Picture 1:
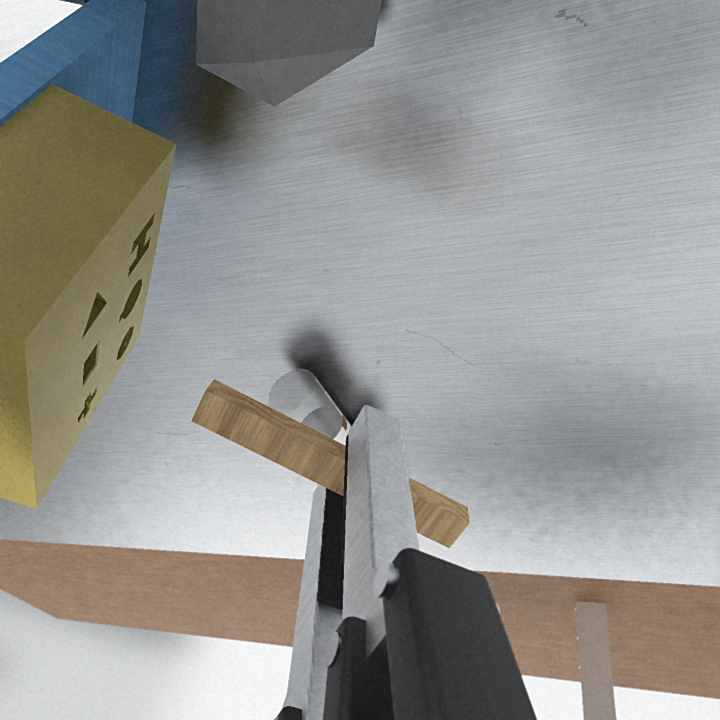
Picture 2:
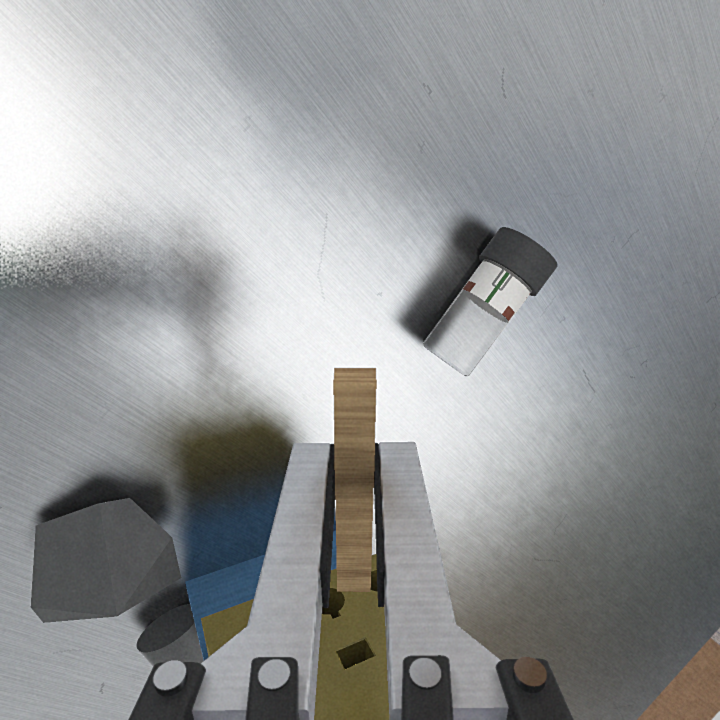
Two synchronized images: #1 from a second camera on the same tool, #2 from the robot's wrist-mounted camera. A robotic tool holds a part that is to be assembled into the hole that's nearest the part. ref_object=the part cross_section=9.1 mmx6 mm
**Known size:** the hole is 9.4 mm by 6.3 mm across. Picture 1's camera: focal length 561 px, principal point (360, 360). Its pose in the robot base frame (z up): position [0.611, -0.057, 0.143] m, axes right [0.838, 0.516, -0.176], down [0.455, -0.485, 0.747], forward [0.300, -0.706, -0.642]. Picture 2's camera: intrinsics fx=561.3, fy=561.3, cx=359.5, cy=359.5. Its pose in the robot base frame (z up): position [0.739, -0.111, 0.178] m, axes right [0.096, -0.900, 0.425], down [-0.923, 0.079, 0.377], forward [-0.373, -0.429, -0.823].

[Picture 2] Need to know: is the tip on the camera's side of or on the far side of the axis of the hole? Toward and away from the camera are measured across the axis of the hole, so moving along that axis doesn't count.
far side
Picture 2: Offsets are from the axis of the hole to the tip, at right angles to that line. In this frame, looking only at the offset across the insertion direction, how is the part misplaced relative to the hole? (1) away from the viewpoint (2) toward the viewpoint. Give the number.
1
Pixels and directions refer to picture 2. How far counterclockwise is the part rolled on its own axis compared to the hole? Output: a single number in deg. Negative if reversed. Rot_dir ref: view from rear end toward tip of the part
-25
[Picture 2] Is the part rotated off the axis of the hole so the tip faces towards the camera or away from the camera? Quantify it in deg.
7° away
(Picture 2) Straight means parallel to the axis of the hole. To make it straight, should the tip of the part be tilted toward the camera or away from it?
The tip should be tilted 7° toward the camera.
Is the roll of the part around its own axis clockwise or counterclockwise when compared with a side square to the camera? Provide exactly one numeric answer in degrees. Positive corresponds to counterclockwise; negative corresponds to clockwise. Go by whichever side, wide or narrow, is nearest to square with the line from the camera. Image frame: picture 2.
0
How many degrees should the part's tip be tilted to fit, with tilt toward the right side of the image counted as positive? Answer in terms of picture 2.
2°
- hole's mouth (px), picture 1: (91, 363)
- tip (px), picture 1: (202, 400)
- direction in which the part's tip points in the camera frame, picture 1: [-0.88, -0.46, -0.11]
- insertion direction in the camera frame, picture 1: [-0.90, -0.39, -0.20]
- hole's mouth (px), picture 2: (355, 652)
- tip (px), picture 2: (353, 582)
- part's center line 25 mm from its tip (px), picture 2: (354, 519)
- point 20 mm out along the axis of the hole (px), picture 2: (353, 603)
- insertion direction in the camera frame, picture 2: [0.02, 0.90, 0.43]
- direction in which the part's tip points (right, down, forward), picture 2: [-0.01, 0.85, 0.53]
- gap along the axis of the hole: 25 mm
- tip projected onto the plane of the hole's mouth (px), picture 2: (356, 643)
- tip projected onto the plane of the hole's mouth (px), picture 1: (96, 358)
